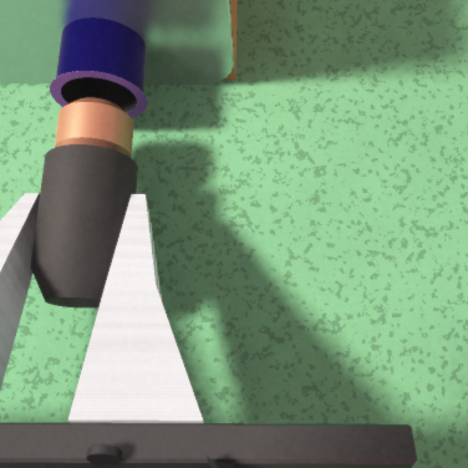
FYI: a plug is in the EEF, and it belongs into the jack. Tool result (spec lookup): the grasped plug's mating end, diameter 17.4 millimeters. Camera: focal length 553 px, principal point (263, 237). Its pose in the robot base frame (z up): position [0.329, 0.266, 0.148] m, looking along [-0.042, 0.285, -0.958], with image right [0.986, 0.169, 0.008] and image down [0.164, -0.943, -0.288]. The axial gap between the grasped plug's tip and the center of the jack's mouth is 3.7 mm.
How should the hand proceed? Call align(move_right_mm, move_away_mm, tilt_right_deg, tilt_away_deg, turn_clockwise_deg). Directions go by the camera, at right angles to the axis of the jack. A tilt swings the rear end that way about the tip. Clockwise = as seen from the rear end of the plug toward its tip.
align(0.1, 0.1, 0, 0, 0)
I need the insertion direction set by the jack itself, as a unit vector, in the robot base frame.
[-0.16, 0.99, 0.00]
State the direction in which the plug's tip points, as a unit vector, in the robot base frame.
[-0.16, 0.99, 0.00]
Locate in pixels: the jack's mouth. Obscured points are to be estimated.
(99, 97)
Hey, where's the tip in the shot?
(97, 111)
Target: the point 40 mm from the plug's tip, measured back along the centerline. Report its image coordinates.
(81, 272)
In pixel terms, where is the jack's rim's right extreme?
(136, 104)
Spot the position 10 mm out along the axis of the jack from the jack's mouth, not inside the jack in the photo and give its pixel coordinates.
(95, 134)
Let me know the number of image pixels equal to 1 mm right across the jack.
4.3
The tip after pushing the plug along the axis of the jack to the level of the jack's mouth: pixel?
(99, 97)
